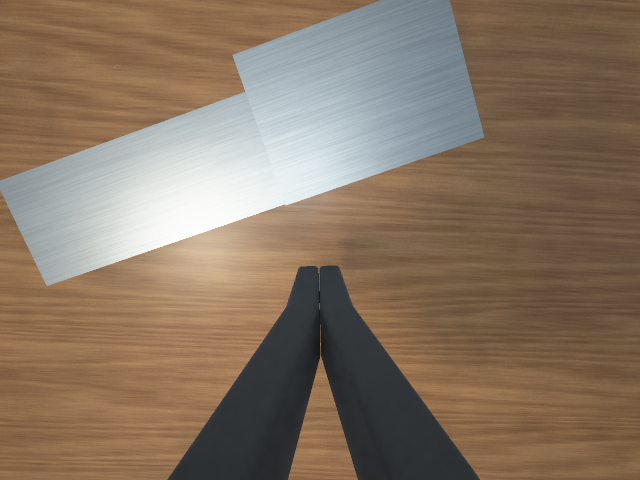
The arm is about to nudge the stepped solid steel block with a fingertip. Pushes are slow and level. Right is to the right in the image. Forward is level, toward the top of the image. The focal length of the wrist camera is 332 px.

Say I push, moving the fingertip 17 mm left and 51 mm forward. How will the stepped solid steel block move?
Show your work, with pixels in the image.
The push goes from (319, 290) to (265, 131).
In the image, it goes mostly up.
The center of mass is at (275, 144). Projected to the push's height, it's at (266, 136).
The push's line passes through the center of mass.
Pushing up, through the center of mass, slides it with almost no turn.
Answer: It slides along with almost no turn.

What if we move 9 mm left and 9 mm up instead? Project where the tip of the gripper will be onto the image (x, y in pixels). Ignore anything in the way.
(289, 300)
